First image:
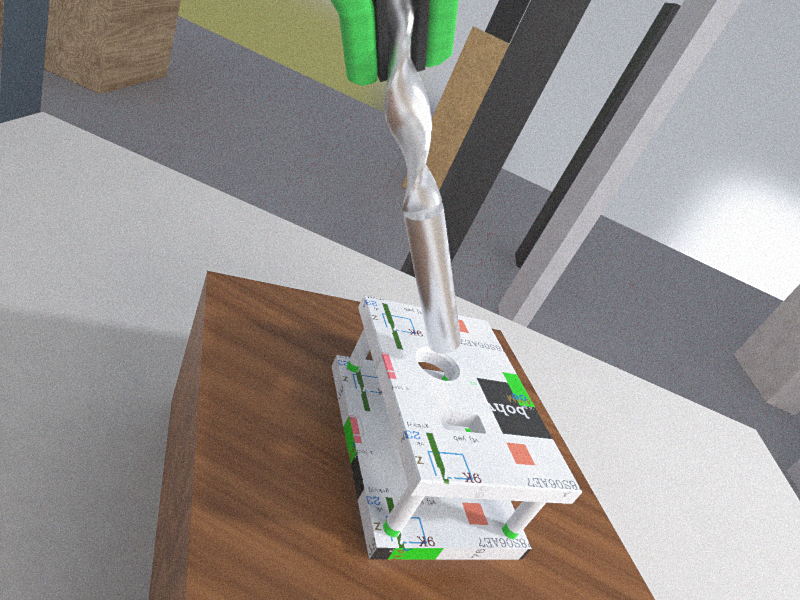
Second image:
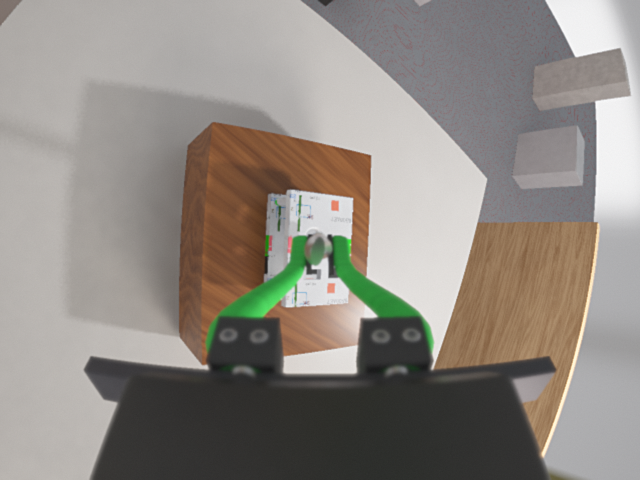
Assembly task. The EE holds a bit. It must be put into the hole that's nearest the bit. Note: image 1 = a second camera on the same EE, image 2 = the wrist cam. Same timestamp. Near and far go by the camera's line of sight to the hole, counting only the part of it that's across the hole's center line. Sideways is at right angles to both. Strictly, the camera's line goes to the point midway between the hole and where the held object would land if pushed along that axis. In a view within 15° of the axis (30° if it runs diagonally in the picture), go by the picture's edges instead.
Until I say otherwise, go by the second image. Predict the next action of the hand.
Swing the bit's back end 2 degrees up in the image and 34 degrees away from the camera, pivoting on its leading end. Move the bit 1.6 mm away from the camera. Then guide it straight in.
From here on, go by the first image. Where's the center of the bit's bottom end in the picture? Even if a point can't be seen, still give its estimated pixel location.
[444, 343]
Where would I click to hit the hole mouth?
[437, 363]
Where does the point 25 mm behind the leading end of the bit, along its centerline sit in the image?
[434, 281]
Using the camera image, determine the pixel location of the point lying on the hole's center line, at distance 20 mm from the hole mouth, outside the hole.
[466, 313]
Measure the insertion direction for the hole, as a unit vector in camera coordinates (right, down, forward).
[-0.39, 0.78, 0.49]
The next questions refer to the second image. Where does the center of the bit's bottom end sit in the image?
[318, 238]
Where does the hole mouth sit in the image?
[314, 238]
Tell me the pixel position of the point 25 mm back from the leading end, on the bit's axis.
[318, 240]
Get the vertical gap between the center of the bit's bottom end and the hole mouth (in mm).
8.1
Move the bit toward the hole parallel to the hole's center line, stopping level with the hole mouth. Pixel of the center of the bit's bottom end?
[312, 238]
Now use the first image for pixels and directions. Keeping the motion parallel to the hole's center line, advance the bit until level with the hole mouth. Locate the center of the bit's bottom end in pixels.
[433, 363]
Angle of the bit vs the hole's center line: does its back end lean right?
no
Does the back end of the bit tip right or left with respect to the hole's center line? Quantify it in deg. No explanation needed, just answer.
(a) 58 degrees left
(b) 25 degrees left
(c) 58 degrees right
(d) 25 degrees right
b
